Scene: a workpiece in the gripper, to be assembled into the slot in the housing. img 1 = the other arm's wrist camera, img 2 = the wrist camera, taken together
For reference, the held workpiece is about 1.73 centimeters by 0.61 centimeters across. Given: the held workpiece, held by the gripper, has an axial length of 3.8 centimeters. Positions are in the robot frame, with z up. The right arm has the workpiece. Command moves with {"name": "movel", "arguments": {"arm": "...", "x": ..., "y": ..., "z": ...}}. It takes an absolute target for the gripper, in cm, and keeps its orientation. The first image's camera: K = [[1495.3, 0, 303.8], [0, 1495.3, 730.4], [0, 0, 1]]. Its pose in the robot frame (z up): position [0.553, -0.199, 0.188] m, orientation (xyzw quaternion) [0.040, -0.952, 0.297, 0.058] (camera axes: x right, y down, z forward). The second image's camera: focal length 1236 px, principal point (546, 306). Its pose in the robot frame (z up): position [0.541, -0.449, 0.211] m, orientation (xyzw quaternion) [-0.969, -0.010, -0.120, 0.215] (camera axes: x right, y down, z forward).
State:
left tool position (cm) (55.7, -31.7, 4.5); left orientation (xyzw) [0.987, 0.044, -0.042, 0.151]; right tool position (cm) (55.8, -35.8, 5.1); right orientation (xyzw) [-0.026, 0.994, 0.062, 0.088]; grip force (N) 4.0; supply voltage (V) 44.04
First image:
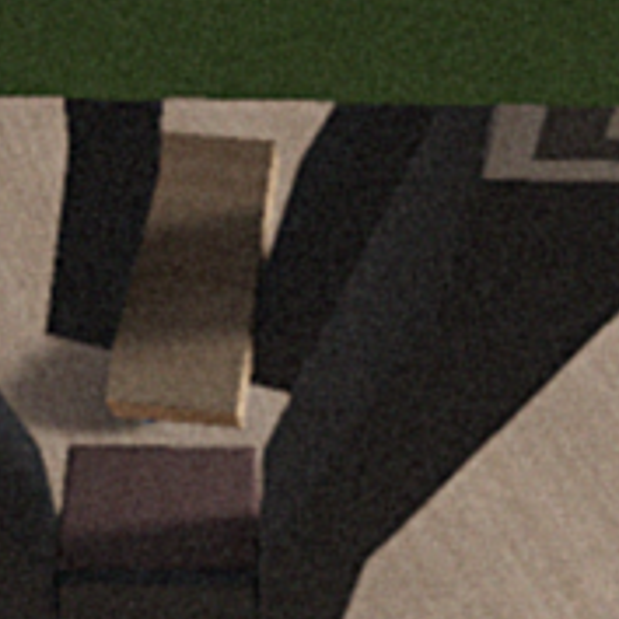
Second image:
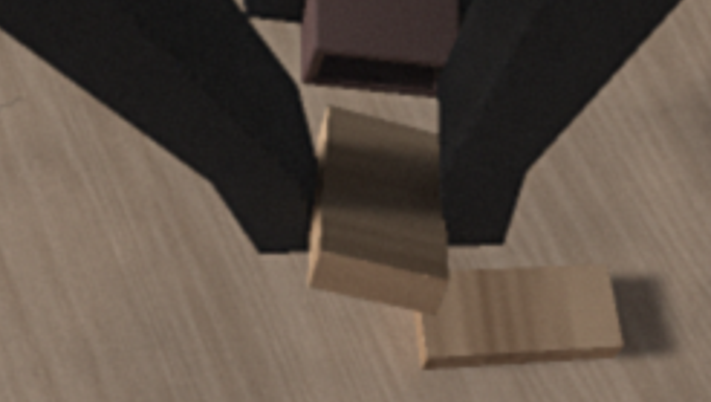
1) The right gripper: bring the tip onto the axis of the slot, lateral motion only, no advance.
{"name": "movel", "arguments": {"arm": "right", "x": 55.9, "y": -35.8, "z": 4.9}}
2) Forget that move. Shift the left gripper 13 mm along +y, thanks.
{"name": "movel", "arguments": {"arm": "left", "x": 55.7, "y": -30.4, "z": 4.5}}
